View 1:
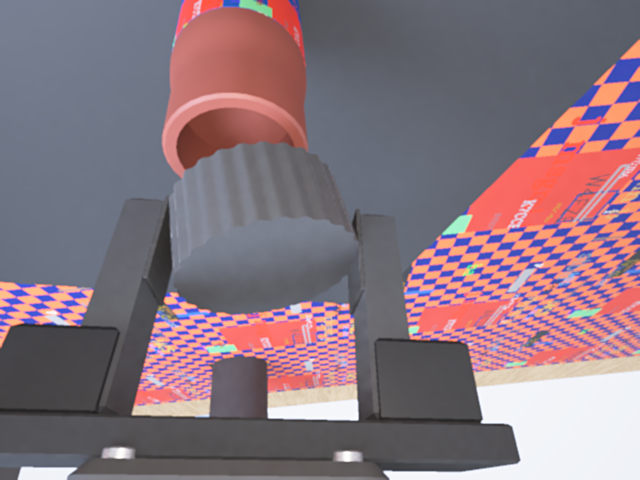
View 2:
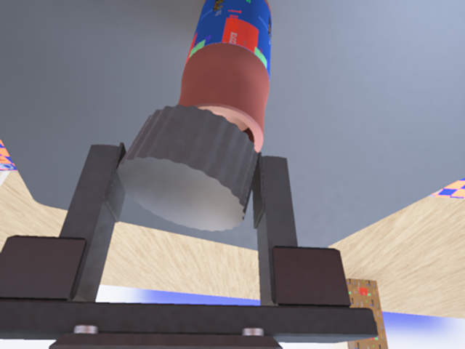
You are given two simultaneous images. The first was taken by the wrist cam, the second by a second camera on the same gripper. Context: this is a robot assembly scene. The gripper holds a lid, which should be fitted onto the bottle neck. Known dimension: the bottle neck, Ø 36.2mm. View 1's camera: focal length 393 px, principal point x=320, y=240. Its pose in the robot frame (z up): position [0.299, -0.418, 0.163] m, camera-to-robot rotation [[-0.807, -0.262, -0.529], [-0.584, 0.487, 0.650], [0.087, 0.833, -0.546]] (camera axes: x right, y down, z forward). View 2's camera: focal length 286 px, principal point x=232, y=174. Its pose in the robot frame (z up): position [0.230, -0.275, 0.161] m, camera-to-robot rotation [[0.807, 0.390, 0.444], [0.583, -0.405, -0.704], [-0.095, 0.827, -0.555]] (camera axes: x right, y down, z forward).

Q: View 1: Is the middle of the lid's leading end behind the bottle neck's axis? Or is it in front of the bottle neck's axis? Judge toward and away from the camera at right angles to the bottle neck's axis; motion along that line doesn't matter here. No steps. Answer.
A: behind

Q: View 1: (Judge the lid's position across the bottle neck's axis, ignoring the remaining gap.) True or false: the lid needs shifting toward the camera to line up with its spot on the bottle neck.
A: True

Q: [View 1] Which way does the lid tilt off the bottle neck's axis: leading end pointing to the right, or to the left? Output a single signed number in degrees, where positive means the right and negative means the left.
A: -10

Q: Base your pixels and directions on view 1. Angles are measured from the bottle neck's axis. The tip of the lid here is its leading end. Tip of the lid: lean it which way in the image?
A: Right
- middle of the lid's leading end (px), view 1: x=256, y=204
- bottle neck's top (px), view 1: x=237, y=155
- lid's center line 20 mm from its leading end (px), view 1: x=271, y=272
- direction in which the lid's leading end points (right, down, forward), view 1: [-0.25, -0.82, 0.52]
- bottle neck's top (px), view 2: x=216, y=139
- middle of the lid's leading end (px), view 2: x=200, y=151
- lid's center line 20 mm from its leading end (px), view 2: x=180, y=199
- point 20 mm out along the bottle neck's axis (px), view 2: x=209, y=182
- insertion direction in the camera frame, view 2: [0.09, -0.83, 0.55]
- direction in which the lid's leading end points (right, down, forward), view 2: [0.26, -0.80, 0.55]
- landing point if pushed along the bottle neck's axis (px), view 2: x=205, y=127
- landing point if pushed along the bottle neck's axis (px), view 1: x=256, y=172

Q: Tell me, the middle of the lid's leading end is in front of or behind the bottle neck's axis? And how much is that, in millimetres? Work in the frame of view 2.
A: in front, 5.6 mm

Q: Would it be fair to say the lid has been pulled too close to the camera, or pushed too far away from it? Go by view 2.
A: pulled
